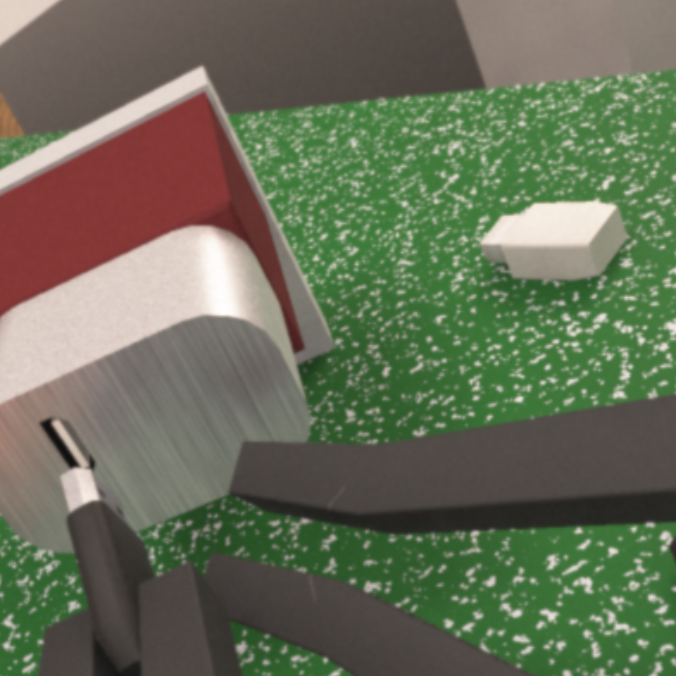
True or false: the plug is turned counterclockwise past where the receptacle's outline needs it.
True
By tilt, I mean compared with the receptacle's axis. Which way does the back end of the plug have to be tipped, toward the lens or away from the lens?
Toward the lens
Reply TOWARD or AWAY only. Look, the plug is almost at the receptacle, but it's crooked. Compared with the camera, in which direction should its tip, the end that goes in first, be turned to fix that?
AWAY
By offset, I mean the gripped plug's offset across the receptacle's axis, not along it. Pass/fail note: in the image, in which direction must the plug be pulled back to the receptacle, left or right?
Left
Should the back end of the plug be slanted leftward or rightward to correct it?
It should be slanted leftward.
